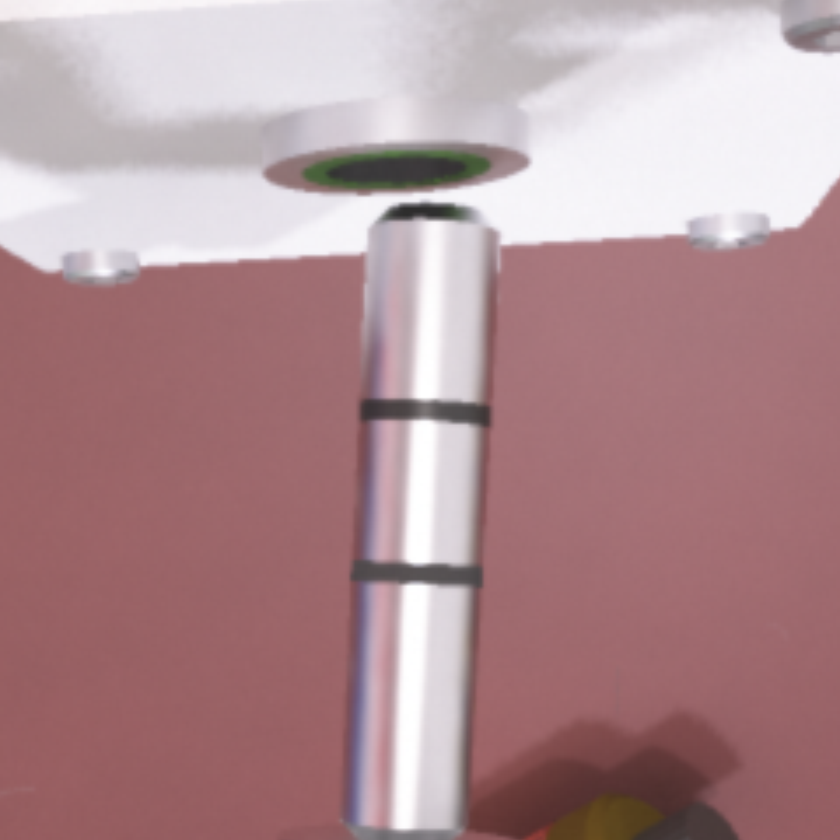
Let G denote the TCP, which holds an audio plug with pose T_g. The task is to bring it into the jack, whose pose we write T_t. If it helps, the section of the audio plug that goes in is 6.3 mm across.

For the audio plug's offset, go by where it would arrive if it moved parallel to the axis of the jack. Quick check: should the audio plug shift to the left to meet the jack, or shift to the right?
It should shift to the left.

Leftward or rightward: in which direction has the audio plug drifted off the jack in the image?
Rightward

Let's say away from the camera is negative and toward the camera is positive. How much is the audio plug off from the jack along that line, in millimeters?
-1.5 mm

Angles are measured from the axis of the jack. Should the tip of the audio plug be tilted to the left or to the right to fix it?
The tip should be tilted to the left.
